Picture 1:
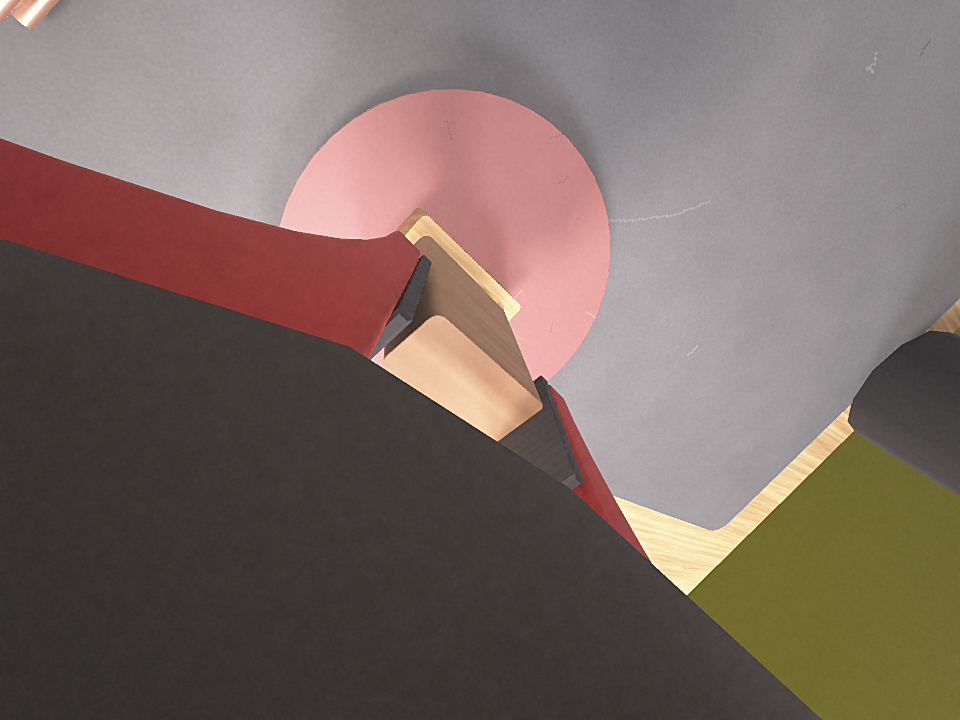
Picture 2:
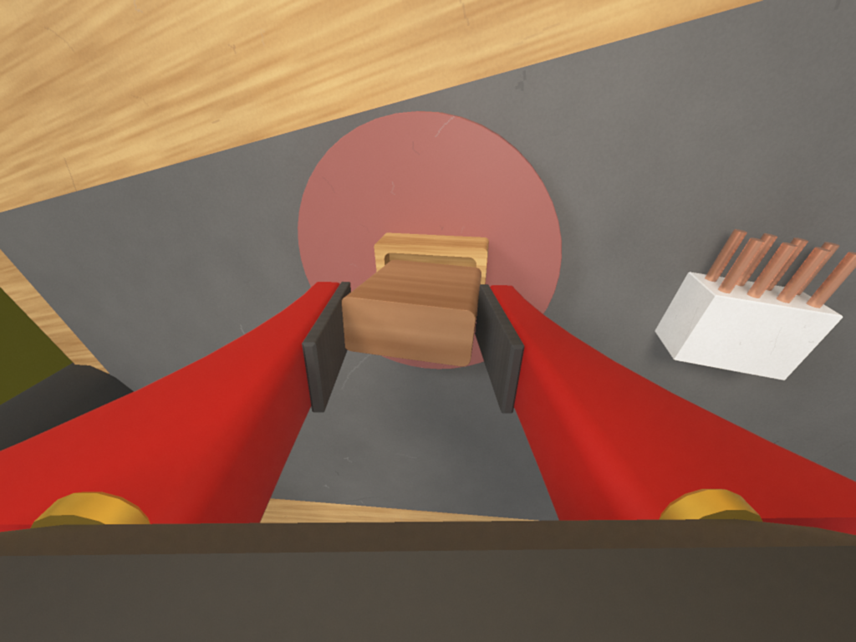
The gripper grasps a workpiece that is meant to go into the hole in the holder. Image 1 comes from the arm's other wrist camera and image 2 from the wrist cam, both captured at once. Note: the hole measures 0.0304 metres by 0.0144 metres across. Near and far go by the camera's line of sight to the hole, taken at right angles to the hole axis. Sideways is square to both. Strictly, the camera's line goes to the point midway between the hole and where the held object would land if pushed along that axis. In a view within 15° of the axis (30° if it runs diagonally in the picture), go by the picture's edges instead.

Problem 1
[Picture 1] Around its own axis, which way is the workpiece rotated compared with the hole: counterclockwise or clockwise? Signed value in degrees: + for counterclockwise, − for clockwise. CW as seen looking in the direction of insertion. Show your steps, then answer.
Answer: Across its leading end, its midline runs from [430, 311] to [470, 275]
Matched to the hole, that would run from [430, 311] to [469, 275]
So it's rolled about 2° clockwise
=> -2
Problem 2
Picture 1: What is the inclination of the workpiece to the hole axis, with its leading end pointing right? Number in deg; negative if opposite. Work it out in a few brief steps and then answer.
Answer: Leading end at [449, 293]
30 mm back along its center line: [464, 365]
If it were straight, that would be at [484, 349]
The difference has a component of 24.8 px left
At about 5.36 px/mm, that's 24.8 / 5.36 = 4.6 mm
Its back end leans asin(4.6 / 30) = 9° that way, so its leading end points right
=> 9
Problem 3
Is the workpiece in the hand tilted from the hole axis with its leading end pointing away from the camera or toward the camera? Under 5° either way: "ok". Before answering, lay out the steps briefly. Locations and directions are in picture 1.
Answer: Leading end at [449, 293]
30 mm back along its center line: [464, 365]
If it were straight, that would be at [484, 349]
The difference has a component of 4.1 px away from the camera
At about 4.52 px/mm, that's 4.1 / 4.52 = 0.9 mm
Its back end leans asin(0.9 / 30) = 2° that way, so its leading end points toward the camera
=> ok
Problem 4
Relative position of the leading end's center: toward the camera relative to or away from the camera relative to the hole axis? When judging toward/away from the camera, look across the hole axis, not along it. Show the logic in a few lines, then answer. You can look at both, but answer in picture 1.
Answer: Picture 1: leading end at [449, 293], hole at [450, 293]
Picture 2: leading end at [433, 284], hole at [429, 275]
Let g be the gap along the axis, d the offset away from picture 1's camera, and s the offset to the right in picture 1
s ≈ -0.2 mm
In picture 1 it looks 0.0 mm out along the axis: 0.4 g + 0.92 d = 0.0
In picture 2 it looks 2.3 mm across the axis (right is positive): -0.99 d + 0.13 s = 2.3
Solving: g = 5.4 mm, d = -2.3 mm
=> Toward
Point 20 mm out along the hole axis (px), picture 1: [470, 325]
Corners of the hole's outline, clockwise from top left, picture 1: [425, 232], [507, 308], [471, 345], [386, 276]
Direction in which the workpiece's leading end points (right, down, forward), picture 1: [-0.15, -0.57, 0.81]
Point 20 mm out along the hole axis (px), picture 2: [415, 304]
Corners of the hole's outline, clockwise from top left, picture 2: [383, 252], [477, 257], [474, 298], [387, 291]
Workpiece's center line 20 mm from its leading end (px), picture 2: [420, 305]
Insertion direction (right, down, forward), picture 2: [0.19, -0.53, 0.83]
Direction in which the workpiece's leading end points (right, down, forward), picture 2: [0.18, -0.39, 0.90]
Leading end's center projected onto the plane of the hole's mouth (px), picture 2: [436, 277]
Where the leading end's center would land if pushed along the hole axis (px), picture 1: [445, 286]
